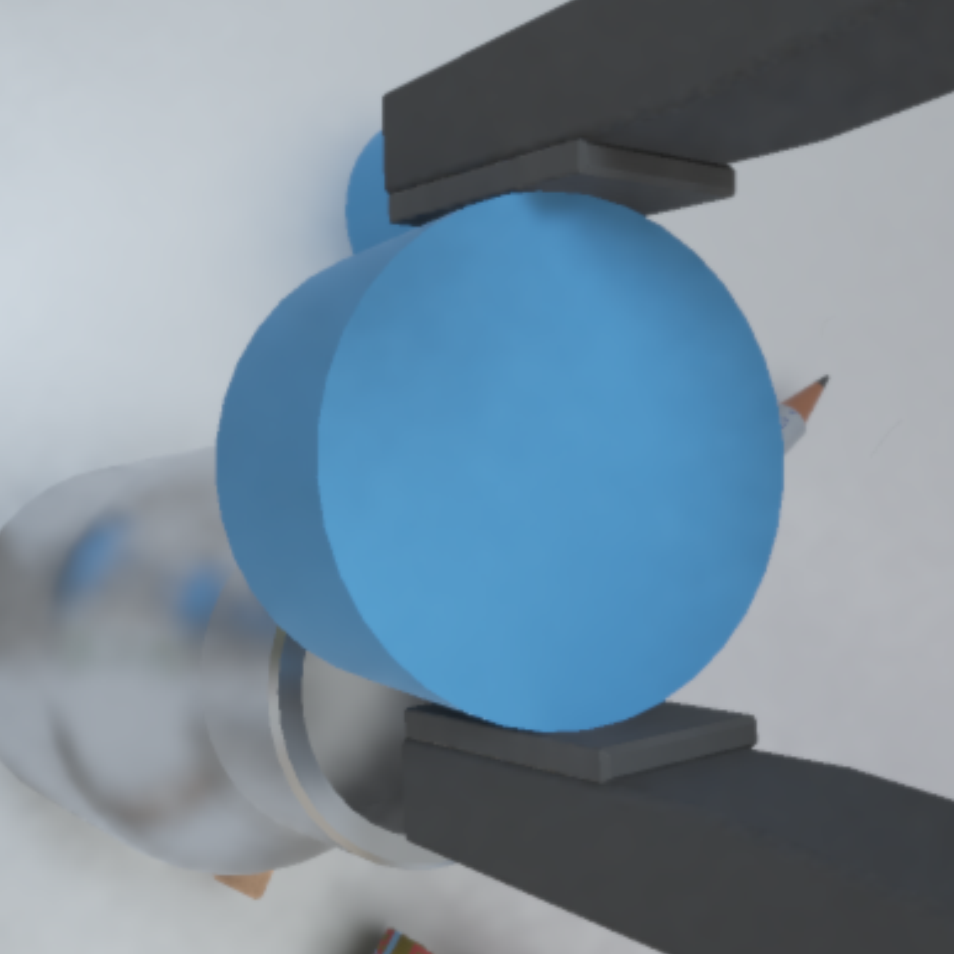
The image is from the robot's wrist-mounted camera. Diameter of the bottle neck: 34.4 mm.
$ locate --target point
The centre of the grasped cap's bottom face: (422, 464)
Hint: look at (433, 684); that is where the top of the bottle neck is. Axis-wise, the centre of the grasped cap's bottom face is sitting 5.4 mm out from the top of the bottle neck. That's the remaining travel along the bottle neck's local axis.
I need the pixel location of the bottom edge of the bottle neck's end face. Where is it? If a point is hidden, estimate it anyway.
(433, 863)
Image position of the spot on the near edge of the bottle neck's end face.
(278, 688)
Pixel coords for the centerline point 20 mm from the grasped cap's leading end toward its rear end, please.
(543, 460)
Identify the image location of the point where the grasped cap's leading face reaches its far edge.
(607, 475)
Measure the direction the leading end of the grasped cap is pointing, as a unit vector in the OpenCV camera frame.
[-0.33, 0.04, 0.94]
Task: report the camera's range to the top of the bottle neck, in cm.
12.3 cm
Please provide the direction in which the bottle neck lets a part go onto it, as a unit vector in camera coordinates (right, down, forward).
[-0.43, 0.09, 0.90]
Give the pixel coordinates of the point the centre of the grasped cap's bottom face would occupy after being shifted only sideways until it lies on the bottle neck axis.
(467, 689)
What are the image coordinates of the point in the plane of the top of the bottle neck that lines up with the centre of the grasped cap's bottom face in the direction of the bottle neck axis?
(390, 468)
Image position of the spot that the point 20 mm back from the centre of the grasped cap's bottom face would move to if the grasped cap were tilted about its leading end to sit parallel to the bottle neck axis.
(567, 446)
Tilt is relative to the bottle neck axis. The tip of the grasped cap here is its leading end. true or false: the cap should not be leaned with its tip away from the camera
true
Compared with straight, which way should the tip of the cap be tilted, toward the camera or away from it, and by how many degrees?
Toward the camera, 6°
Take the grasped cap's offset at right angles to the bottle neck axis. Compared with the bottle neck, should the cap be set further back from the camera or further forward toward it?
Further back
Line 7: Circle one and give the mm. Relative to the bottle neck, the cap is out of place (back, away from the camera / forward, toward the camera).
Forward, toward the camera, 4.9 mm
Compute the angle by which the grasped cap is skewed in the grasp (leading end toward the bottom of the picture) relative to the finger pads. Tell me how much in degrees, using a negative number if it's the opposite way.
0
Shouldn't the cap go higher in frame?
No
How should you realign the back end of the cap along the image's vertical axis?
Tilt it up
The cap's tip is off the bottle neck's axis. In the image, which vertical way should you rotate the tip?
Down
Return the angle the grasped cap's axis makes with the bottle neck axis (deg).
7°
